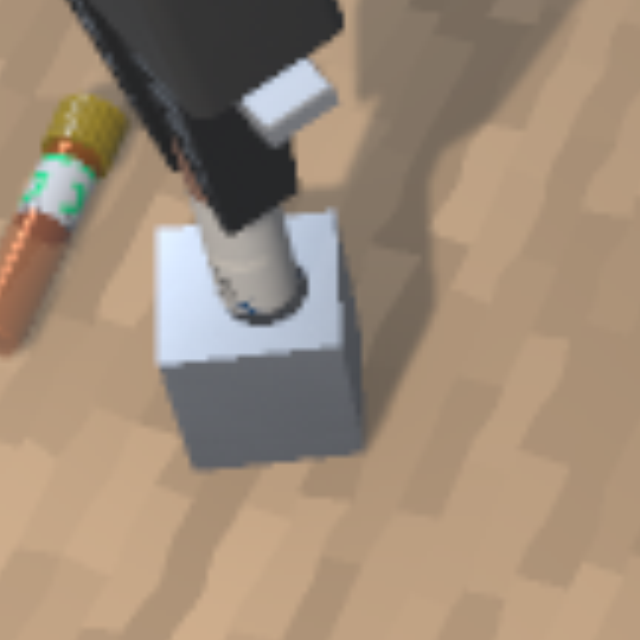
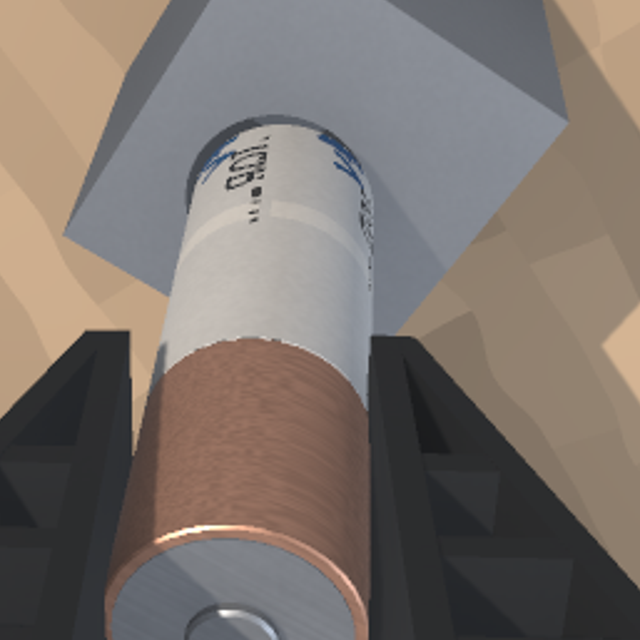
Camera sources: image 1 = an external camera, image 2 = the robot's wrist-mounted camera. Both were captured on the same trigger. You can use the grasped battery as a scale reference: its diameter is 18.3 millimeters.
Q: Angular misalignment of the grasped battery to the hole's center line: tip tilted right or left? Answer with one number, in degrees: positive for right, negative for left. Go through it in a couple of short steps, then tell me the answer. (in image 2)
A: Tip at [282, 207]
50 mm back along its center line: [248, 502]
If it were straight, that would be at [240, 502]
The difference has a component of 7.7 px right
At about 13.31 px/mm, that's 7.7 / 13.31 = 0.6 mm
Its back end leans asin(0.6 / 50) = 1° that way, so its tip points left
=> -1
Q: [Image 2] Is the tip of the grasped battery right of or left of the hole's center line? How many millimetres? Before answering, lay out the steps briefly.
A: Tip at [282, 207], hole at [277, 202]
Gap along the axis ≈ 3.2 mm
Pushed straight in, it lands at [284, 194]
Its miss has a component of 6.5 px right
Scale that way ≈ 9.68 px/mm
Offset = 6.5 / 9.68 = 0.7 mm
=> 0.7 mm right
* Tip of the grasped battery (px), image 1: [257, 281]
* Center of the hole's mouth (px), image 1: [265, 289]
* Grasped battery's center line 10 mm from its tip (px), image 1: [250, 255]
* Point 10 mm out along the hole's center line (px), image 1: [258, 264]
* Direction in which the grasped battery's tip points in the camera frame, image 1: [0.02, 0.61, 0.79]
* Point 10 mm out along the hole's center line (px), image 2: [270, 246]
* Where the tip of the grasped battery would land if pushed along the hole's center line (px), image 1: [259, 289]
